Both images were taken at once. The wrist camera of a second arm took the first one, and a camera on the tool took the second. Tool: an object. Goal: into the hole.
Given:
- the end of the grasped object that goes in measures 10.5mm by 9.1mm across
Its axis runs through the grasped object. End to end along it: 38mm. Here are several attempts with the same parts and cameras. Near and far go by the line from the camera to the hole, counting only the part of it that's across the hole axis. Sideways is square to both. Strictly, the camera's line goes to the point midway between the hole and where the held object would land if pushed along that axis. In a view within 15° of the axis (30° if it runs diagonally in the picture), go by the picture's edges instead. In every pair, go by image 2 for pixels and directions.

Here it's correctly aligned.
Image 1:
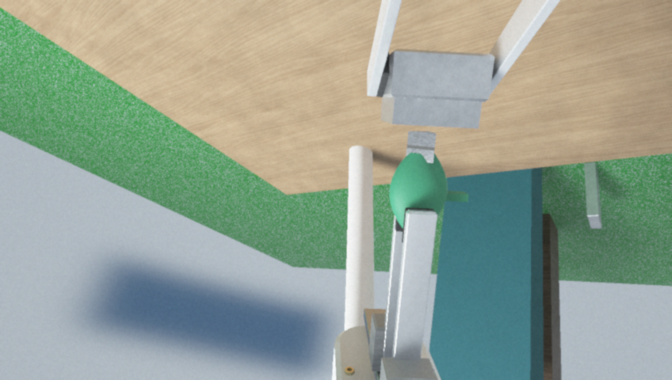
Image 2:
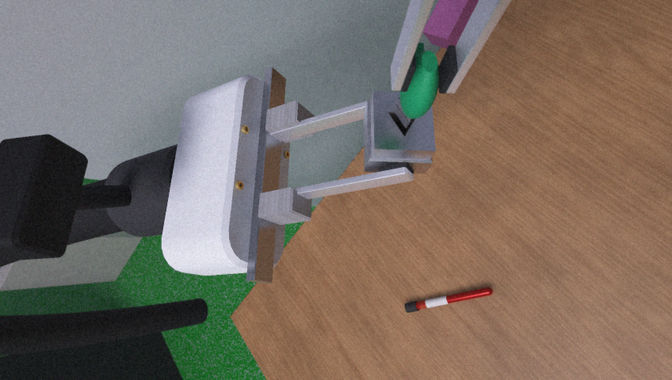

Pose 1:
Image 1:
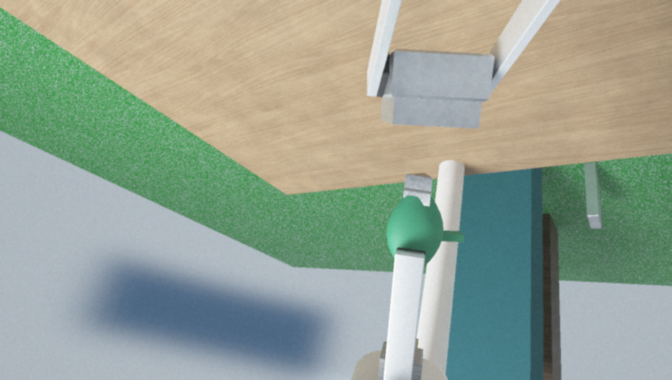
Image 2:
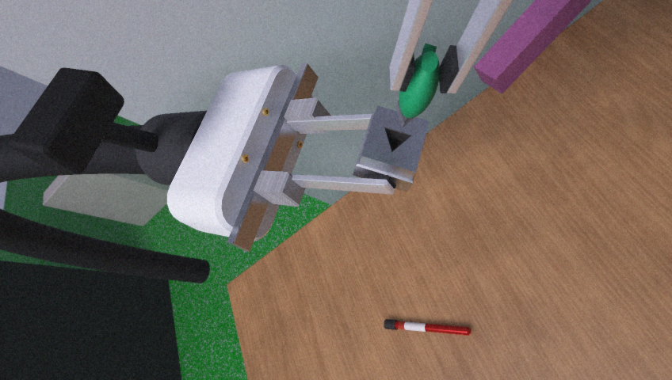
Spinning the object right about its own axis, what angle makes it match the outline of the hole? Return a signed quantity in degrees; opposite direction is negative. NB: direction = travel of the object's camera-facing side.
0
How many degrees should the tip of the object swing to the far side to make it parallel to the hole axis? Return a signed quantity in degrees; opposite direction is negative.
0
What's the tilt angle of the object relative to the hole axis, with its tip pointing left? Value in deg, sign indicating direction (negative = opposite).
0
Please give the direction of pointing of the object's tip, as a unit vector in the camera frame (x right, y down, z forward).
[-0.06, 0.33, 0.94]

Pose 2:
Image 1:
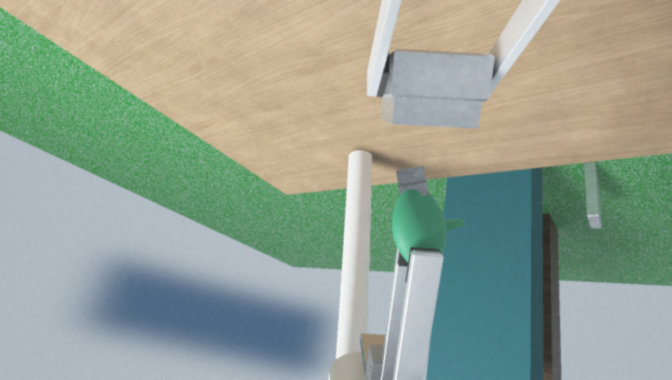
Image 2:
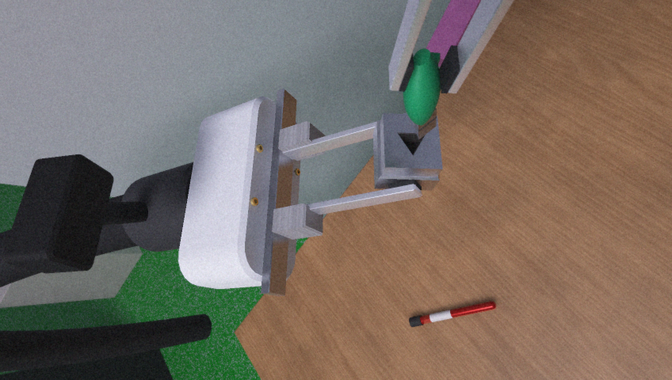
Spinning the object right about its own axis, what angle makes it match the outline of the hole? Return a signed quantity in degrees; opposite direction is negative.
20
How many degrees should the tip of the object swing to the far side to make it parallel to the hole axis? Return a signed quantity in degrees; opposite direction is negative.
5
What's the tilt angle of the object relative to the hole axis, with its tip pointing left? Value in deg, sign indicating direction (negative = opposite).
-18
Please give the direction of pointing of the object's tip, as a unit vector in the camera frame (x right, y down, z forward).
[0.19, 0.55, 0.81]

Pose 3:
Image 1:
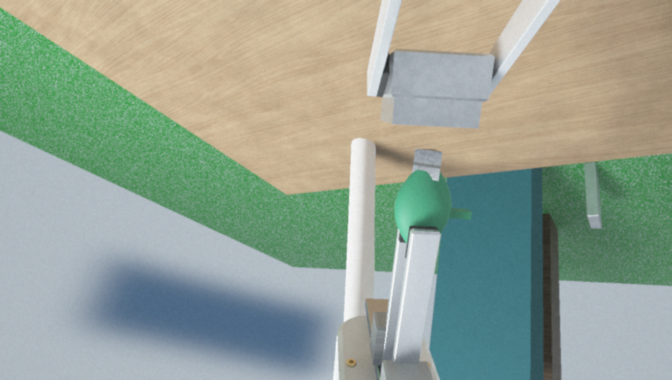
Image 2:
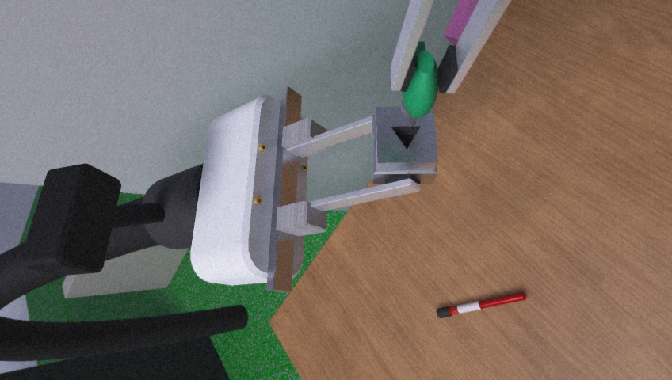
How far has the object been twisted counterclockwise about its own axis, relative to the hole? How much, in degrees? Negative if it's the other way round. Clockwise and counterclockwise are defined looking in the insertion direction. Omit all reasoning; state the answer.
0
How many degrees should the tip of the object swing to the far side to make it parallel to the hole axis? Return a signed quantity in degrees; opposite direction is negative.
-2
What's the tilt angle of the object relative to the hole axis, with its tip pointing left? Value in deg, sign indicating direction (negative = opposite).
0
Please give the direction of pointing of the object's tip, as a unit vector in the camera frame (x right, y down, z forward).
[0.07, 0.31, 0.95]

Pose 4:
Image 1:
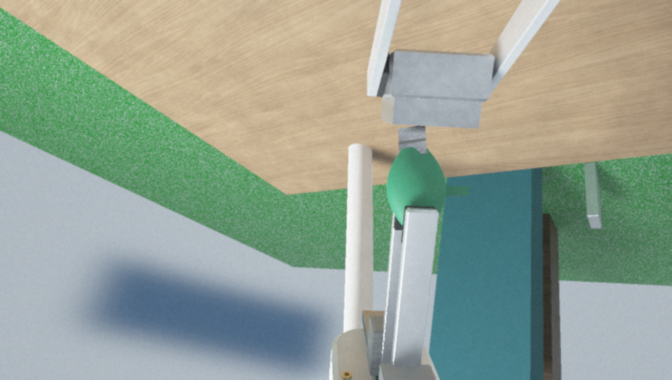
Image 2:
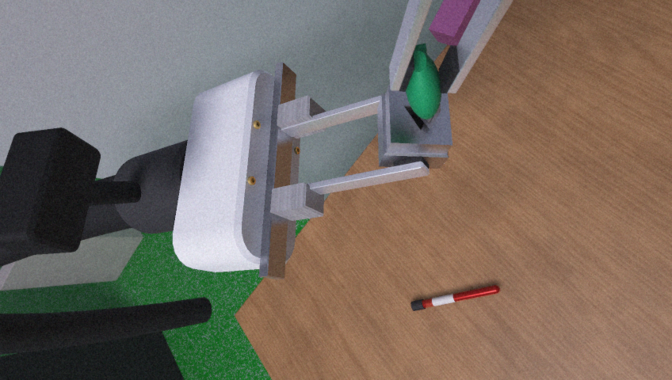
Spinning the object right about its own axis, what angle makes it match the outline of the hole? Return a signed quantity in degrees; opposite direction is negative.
0
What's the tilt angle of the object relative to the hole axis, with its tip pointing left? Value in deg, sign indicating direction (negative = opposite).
-21
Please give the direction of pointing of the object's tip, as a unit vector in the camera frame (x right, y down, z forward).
[0.32, 0.37, 0.87]

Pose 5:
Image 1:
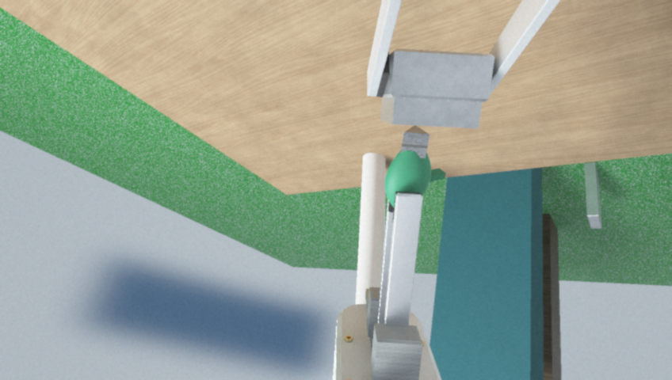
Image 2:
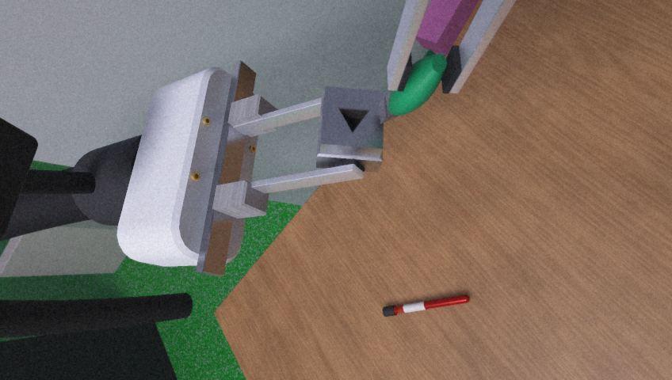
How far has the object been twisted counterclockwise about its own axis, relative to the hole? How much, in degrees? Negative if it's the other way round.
-24
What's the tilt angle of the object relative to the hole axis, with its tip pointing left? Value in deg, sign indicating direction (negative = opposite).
19
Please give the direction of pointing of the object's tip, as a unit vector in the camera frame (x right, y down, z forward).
[-0.39, 0.31, 0.87]
